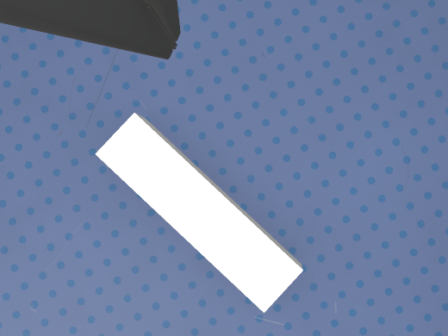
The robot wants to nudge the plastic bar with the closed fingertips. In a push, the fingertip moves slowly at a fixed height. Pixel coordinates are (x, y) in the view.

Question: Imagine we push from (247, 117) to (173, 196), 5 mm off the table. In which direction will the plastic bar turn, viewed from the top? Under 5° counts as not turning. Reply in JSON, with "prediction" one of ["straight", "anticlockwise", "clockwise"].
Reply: {"prediction": "anticlockwise"}
